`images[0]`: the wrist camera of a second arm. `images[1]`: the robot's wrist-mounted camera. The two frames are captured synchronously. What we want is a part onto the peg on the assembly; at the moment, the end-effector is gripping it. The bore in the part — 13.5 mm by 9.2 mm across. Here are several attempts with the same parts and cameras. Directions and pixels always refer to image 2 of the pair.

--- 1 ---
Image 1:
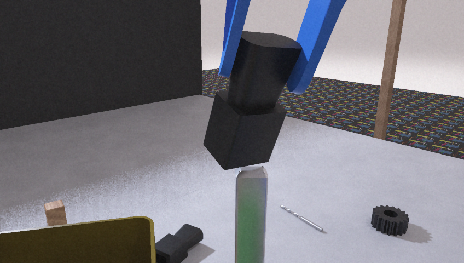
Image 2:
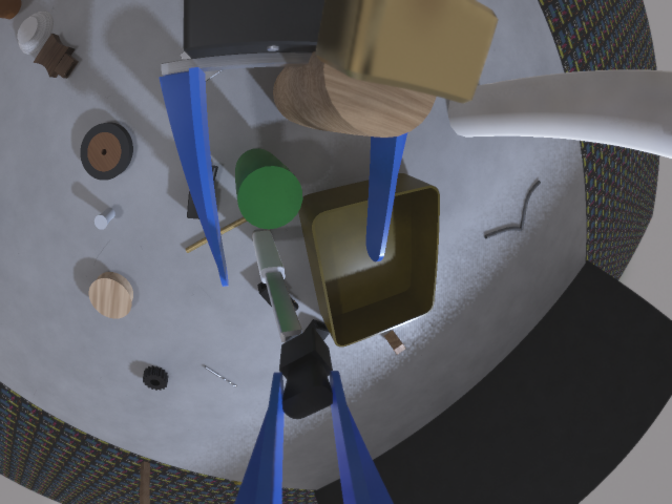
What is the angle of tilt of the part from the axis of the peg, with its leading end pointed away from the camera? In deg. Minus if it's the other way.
15.7

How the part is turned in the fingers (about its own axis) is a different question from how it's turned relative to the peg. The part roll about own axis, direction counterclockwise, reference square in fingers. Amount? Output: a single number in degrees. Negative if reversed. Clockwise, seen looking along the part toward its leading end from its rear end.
32.0

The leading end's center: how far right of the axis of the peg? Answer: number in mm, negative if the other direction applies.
5

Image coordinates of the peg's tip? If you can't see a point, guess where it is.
(292, 338)

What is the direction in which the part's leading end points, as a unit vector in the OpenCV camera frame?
[-0.07, -0.25, 0.96]

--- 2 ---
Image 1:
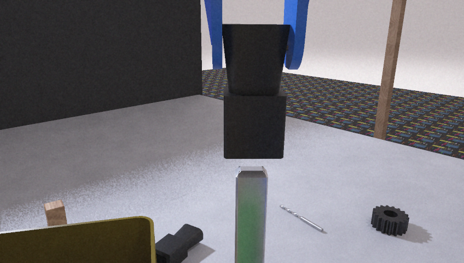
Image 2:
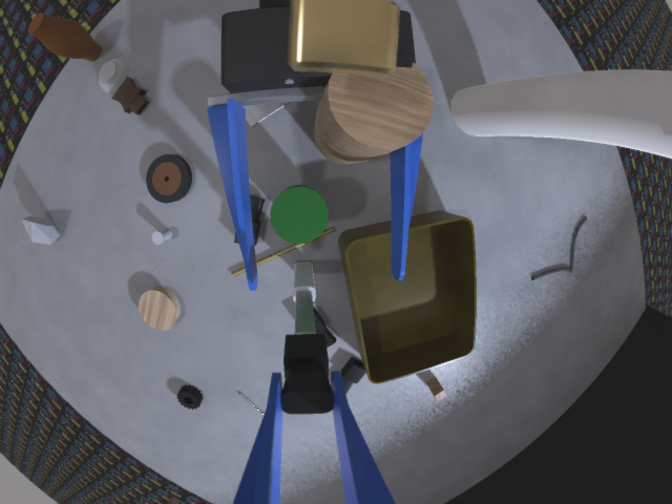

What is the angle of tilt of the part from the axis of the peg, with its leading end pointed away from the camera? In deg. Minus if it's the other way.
0.0

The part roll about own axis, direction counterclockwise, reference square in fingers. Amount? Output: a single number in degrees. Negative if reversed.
0.0

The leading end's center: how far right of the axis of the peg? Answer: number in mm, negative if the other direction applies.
0

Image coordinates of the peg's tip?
(305, 340)

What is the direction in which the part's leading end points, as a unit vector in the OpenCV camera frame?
[-0.07, -0.25, 0.96]

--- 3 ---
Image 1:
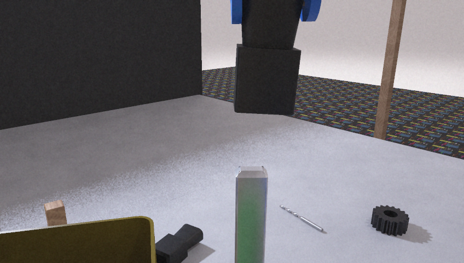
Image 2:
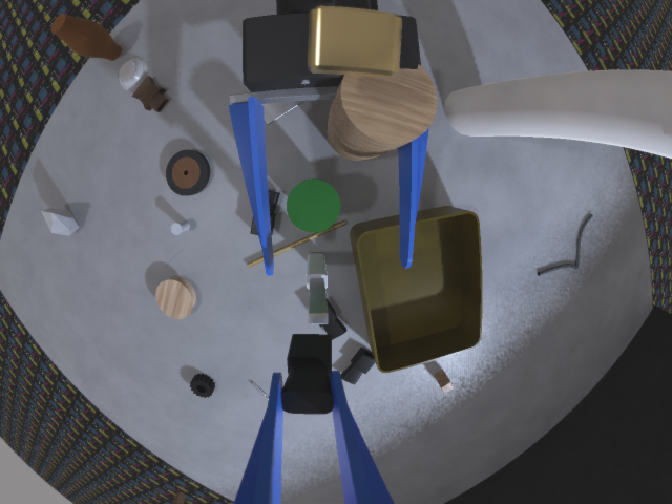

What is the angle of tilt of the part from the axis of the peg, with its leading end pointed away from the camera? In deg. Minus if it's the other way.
0.0

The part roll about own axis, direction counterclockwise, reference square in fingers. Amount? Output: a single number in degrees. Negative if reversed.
0.0

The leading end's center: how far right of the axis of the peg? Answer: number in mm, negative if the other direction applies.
-4

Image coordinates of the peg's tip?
(318, 320)

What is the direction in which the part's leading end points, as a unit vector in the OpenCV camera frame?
[0.02, -0.25, 0.97]
